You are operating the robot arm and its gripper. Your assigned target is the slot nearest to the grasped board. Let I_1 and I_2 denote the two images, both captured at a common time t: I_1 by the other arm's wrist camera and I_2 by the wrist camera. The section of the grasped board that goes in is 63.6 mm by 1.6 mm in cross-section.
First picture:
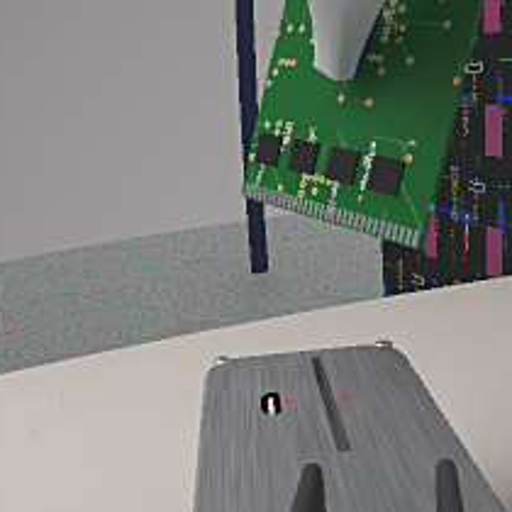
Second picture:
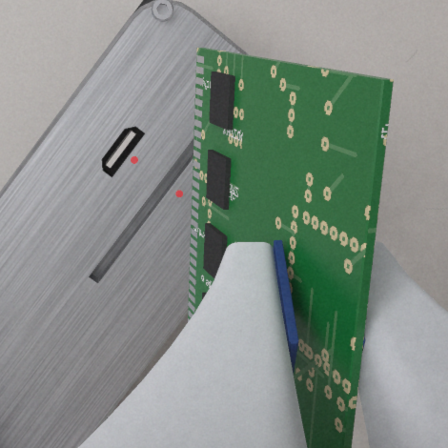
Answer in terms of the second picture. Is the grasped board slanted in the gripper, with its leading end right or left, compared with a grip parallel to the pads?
left
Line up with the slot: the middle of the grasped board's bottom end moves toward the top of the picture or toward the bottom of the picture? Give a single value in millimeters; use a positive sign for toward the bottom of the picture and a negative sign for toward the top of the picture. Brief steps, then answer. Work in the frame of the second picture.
Leading end at (194, 209), slot at (166, 183)
Gap along the axis ≈ 46.2 mm
Pushed straight in, it lands at (172, 183)
Its miss has a component of 0.2 px toward the top of the picture
Scale that way ≈ 3.72 px/mm
Offset = 0.2 / 3.72 = 0.1 mm
Final answer: 0.1
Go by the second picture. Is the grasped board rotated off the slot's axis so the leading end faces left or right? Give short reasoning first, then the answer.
Leading end at (194, 209)
50 mm back along its center line: (326, 309)
If it were straight, that would be at (243, 267)
The difference has a component of 87.2 px right
At about 7.32 px/mm, that's 87.2 / 7.32 = 11.9 mm
Its tail end leans asin(11.9 / 50) = 14° that way, so its leading end points left
Final answer: left
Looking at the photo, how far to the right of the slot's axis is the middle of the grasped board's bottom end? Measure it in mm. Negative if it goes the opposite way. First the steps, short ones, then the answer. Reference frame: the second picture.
Leading end at (194, 209), slot at (166, 183)
Gap along the axis ≈ 46.2 mm
Pushed straight in, it lands at (172, 183)
Its miss has a component of 6.4 px right
Scale that way ≈ 3.73 px/mm
Offset = 6.4 / 3.73 = 1.7 mm
Final answer: 1.7
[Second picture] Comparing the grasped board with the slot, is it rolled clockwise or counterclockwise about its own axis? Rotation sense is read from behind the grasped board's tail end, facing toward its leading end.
counterclockwise
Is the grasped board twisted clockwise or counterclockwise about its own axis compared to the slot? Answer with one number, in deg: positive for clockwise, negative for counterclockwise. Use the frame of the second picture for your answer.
-38
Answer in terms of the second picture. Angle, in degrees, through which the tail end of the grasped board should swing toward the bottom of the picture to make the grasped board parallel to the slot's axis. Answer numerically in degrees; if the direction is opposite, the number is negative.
-8
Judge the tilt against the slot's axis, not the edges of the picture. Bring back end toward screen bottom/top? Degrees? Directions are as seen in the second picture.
Toward screen top, 8°
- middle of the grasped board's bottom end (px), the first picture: (321, 219)
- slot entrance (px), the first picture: (327, 397)
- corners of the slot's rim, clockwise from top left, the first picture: (310, 357), (320, 356), (352, 450), (338, 452)
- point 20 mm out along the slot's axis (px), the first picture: (322, 323)
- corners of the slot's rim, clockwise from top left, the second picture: (236, 82), (245, 89), (97, 283), (88, 276)
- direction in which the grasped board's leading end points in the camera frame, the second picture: [-0.36, -0.28, 0.89]
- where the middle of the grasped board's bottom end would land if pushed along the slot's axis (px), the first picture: (332, 395)
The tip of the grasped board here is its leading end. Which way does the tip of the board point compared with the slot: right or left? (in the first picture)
Left
